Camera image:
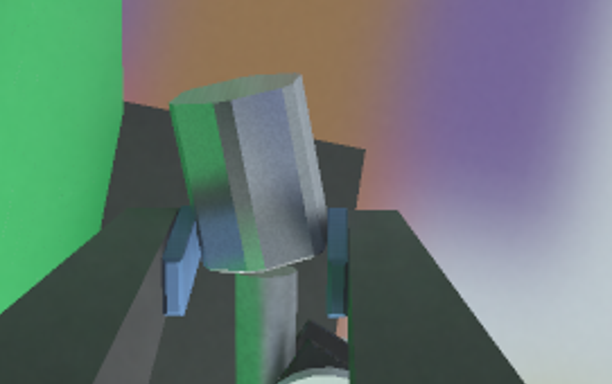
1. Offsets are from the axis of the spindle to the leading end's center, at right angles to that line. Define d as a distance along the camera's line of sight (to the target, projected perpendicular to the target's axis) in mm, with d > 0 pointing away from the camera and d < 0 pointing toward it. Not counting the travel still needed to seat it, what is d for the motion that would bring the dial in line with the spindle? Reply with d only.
4
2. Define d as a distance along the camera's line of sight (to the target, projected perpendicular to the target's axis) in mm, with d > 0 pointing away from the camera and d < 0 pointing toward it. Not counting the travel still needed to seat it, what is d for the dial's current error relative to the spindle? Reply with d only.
-4
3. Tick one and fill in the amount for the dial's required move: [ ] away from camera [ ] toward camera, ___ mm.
Away from camera, 4 mm
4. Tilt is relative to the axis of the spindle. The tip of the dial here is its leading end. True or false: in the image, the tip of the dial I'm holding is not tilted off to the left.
True
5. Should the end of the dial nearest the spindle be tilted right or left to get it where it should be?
left
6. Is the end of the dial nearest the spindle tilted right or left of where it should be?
right
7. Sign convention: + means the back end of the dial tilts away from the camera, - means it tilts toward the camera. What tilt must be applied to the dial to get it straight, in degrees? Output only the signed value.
+3
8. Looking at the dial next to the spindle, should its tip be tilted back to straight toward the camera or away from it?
Its tip should be tilted back toward the camera.
